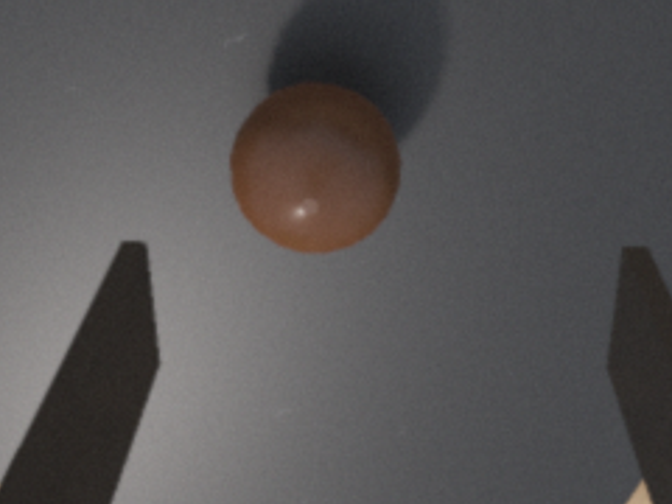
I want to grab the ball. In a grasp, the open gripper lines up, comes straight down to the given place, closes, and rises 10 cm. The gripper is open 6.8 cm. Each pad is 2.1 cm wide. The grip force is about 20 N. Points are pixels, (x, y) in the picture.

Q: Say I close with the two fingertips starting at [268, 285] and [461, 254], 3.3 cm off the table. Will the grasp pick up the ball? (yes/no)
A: no
